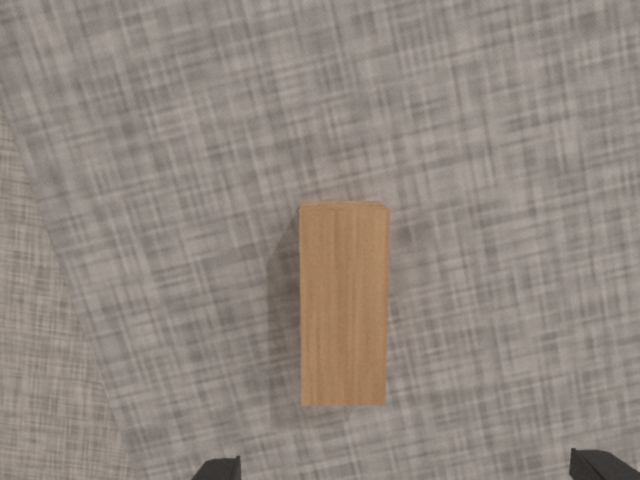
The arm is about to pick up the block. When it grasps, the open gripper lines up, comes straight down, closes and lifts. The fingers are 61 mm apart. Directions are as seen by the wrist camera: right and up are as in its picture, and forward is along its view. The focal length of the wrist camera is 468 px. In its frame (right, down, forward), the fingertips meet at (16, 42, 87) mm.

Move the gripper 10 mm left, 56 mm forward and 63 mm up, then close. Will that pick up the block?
No.
